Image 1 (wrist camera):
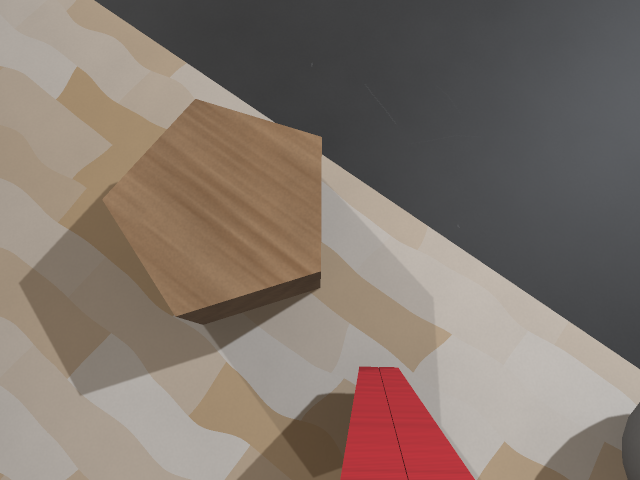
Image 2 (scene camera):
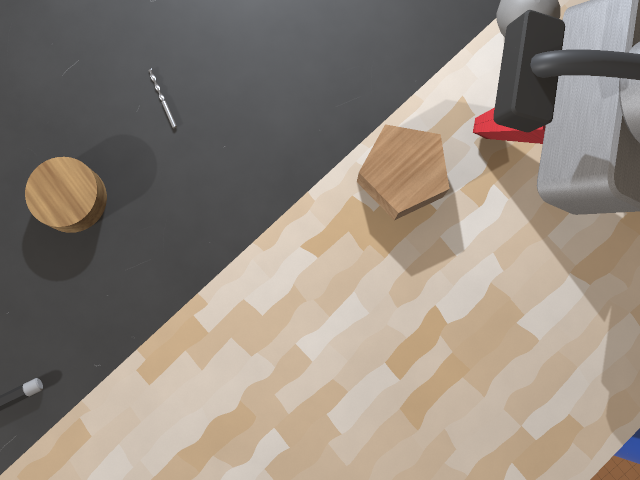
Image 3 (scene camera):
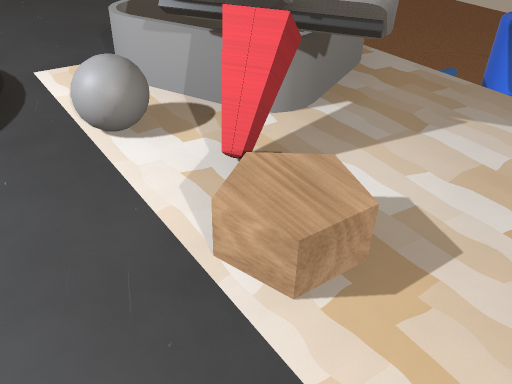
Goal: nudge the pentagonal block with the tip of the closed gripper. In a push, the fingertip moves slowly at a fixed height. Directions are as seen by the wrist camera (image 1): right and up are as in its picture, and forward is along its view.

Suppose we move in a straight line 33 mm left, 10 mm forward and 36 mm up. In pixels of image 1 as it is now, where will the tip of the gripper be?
(275, 269)

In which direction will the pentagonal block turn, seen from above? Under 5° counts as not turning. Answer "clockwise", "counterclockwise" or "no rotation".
no rotation

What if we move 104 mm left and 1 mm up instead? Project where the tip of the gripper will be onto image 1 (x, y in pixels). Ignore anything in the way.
(48, 382)

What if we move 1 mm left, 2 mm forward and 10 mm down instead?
(374, 413)

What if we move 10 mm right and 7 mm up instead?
(407, 362)

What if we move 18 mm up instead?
(376, 326)

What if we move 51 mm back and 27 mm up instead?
(411, 332)

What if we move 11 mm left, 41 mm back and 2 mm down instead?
(352, 452)
